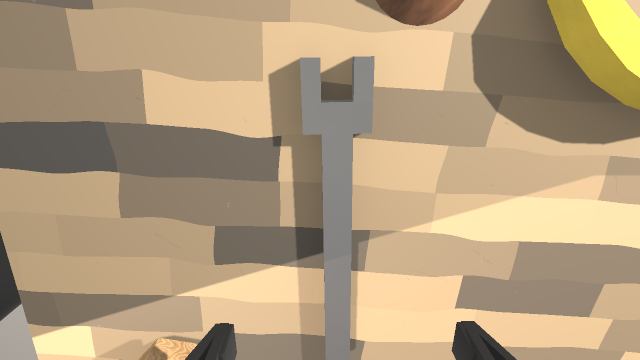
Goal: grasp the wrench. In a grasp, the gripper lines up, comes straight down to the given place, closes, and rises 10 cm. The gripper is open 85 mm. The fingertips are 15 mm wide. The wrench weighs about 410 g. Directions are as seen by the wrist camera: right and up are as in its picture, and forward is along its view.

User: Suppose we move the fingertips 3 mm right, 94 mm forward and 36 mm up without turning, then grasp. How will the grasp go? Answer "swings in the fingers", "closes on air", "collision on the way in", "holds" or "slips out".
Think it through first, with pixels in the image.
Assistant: Open fingertips: (276, 217) and (402, 216)
Their height above the table: 4 mm
Way in: clear.
The fingers overlap it by 7 mm from their tips.
Width at the pads: 18 mm
Once gripped, the pads press on it head-on.
Weight: about 410 g
Center of mass: (337, 218), 1 mm horizontally from the middle of where it's gripped
The pads can hold that.
Answer: holds
